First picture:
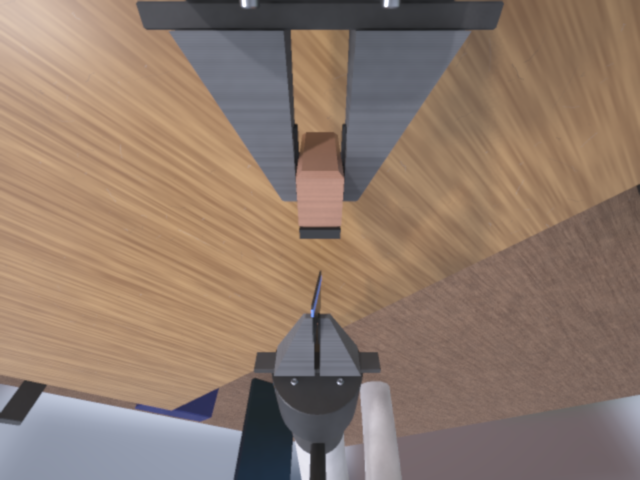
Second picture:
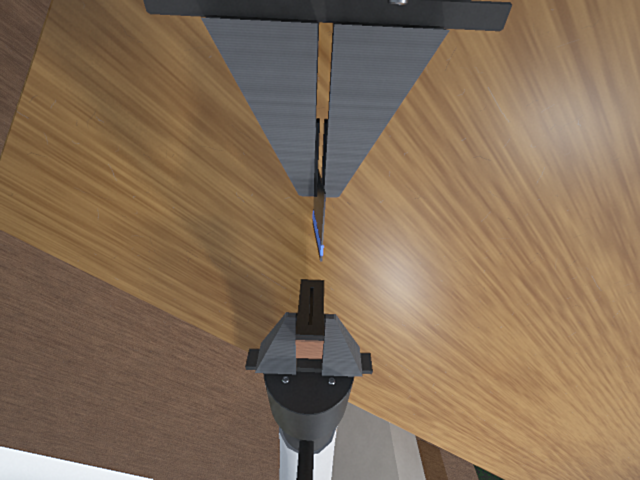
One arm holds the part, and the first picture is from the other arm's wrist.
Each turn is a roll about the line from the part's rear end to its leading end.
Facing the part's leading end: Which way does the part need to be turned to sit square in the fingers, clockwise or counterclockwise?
Counterclockwise
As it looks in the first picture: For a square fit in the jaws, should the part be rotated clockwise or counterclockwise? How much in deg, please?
Counterclockwise, 10 deg
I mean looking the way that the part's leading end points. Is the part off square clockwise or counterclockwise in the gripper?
Counterclockwise
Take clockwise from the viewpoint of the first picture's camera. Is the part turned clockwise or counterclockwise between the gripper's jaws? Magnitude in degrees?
Clockwise, 10 deg
